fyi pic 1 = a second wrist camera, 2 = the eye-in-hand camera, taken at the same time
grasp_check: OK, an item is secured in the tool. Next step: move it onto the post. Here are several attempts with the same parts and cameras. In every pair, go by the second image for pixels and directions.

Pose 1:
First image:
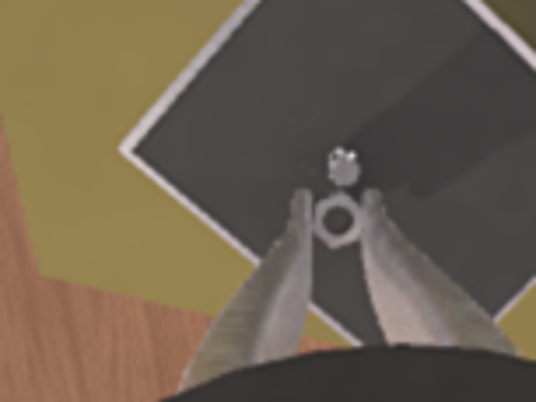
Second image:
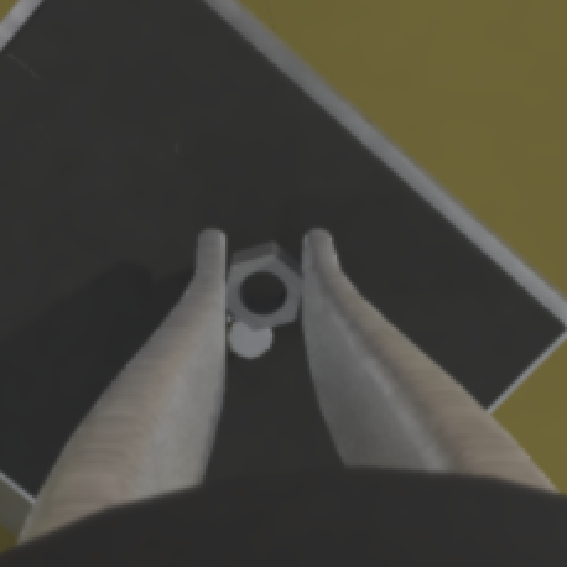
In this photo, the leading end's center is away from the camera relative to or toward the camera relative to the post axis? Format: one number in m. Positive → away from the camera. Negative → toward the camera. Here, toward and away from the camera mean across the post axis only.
-0.0085

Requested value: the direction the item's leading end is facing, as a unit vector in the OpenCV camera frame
[0.06, -0.37, 0.93]

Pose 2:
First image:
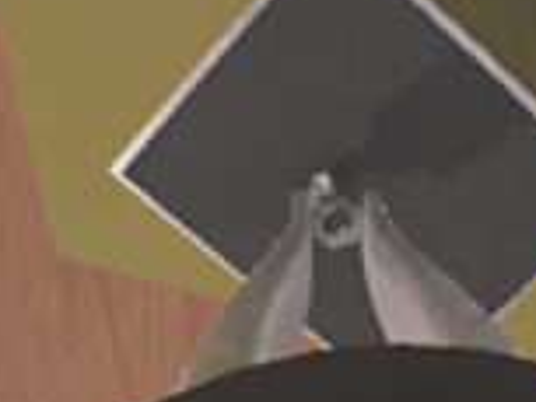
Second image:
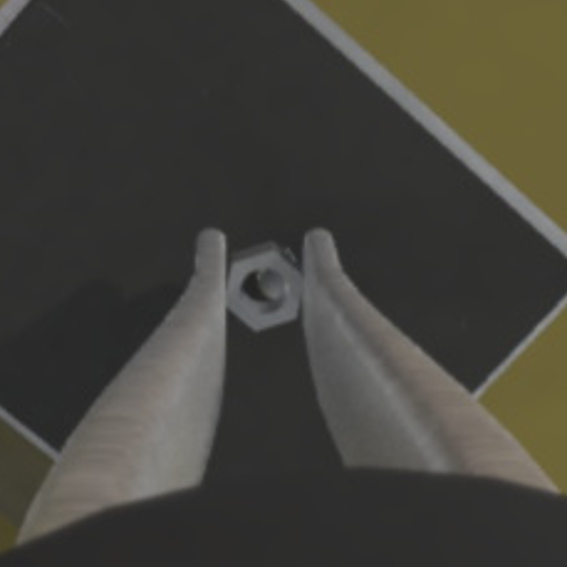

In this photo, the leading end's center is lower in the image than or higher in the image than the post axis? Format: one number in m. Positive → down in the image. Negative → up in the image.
-0.0014

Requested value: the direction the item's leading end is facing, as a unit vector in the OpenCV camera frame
[0.00, -0.28, 0.96]
